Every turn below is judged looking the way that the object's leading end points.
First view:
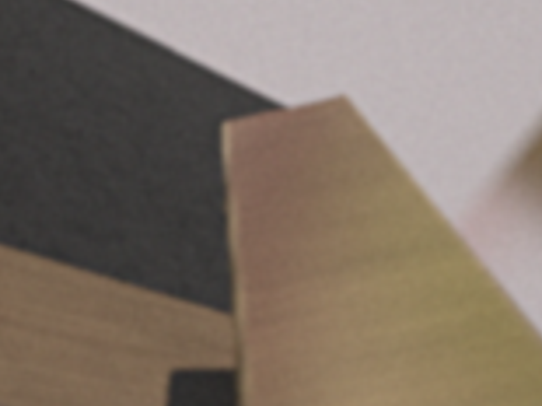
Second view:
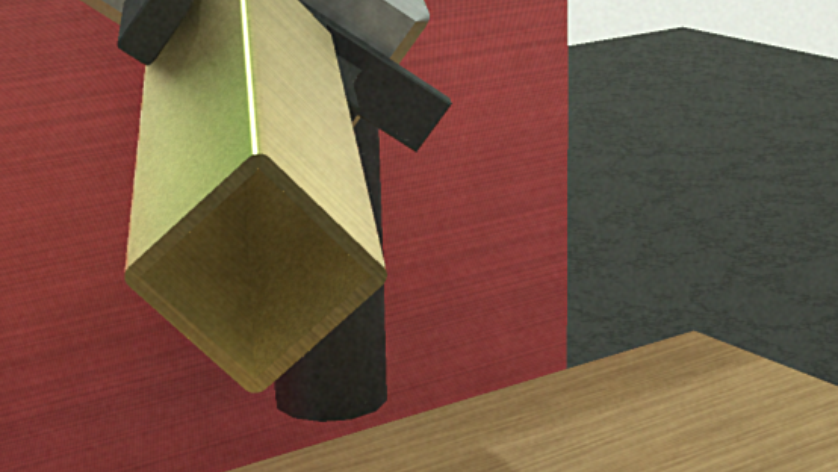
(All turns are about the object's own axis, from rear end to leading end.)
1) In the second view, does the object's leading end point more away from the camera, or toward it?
toward
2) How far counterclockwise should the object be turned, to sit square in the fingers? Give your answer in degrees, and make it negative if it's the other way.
-12
